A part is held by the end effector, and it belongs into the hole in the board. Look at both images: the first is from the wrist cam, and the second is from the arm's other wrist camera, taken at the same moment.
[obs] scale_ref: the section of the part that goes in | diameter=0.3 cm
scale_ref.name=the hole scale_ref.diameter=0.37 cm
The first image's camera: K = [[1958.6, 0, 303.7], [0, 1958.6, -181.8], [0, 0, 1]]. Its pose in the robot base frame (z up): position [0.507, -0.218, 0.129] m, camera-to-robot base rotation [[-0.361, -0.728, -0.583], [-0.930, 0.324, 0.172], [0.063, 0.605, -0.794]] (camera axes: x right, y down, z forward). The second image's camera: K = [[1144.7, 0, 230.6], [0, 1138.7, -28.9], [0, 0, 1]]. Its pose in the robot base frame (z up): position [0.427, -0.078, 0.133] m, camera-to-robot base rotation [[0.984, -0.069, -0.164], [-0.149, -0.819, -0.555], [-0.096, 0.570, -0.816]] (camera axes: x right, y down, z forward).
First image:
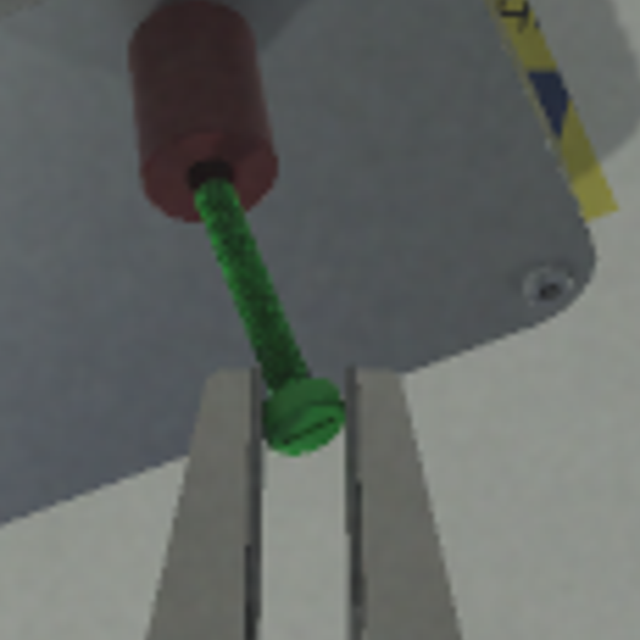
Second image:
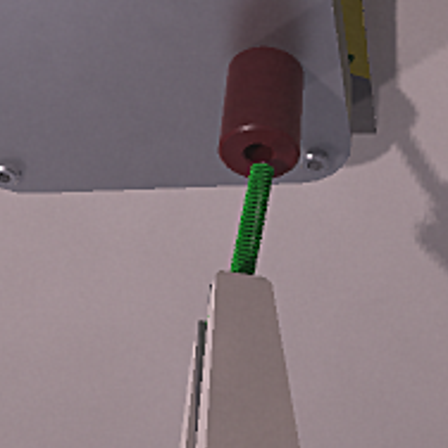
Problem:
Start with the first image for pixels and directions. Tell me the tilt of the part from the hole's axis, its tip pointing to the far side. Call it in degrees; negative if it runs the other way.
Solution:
-5
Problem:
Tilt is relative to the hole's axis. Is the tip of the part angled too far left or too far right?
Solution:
Too far left
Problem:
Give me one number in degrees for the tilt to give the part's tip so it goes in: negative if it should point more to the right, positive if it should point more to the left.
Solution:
-11°
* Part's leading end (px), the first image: [213, 192]
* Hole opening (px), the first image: [210, 178]
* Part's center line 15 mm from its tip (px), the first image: [279, 356]
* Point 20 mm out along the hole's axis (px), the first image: [242, 396]
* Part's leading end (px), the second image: [262, 168]
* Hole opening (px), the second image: [258, 154]
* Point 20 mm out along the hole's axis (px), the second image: [247, 290]
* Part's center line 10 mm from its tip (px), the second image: [248, 240]
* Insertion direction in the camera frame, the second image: [0.08, -0.64, 0.76]
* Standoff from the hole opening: 2.1 mm
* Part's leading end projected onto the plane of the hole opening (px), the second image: [263, 155]
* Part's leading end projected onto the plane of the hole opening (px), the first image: [210, 172]
